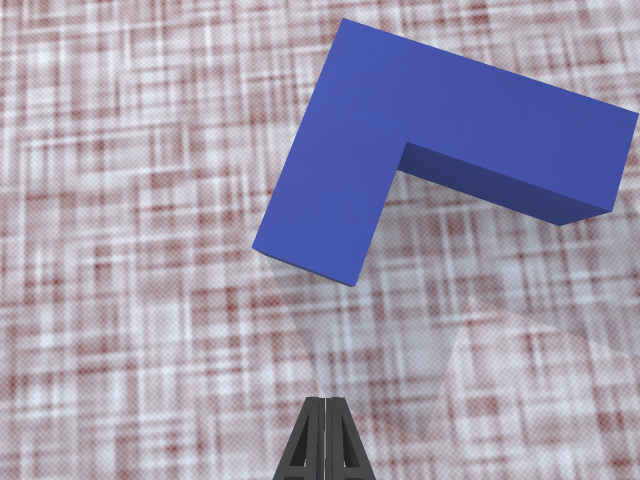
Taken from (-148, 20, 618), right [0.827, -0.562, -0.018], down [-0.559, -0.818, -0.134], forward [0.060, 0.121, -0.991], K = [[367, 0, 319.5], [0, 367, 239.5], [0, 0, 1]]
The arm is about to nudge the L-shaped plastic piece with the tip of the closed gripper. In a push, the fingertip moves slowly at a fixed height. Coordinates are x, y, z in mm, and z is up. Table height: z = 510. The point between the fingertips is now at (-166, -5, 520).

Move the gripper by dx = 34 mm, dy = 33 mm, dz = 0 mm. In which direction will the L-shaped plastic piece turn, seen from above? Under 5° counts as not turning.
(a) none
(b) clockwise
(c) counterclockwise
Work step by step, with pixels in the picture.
The push goes from (325, 411) to (359, 231).
In the picture, it goes mostly up.
The center of mass is at (416, 152).
The push's line passes left of the center of mass.
Pushing up, left of the center of mass, turns it clockwise.
Answer: b
